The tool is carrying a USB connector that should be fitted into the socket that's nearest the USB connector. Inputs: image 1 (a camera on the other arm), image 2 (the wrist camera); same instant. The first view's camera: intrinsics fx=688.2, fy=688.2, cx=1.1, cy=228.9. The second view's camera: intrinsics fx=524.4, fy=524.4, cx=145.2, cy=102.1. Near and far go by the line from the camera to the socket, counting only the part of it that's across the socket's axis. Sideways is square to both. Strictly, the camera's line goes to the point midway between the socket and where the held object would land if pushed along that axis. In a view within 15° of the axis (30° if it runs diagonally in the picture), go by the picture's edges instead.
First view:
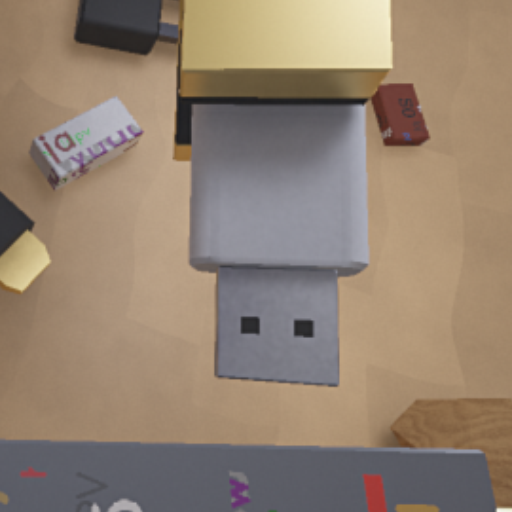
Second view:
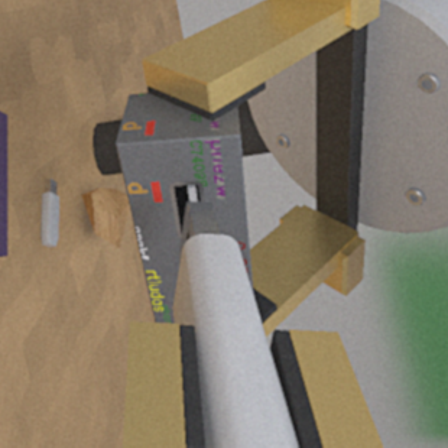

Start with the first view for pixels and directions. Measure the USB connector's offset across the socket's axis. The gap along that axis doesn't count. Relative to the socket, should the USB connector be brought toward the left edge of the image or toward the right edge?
It should be brought toward the left edge.

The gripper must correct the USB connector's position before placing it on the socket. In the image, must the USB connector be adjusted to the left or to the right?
To the left

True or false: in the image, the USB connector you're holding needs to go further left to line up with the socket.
True

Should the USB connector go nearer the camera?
No

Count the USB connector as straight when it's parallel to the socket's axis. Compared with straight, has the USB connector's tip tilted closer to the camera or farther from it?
Farther from the camera.

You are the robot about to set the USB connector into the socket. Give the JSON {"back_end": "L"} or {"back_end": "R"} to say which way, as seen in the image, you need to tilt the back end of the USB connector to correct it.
{"back_end": "L"}
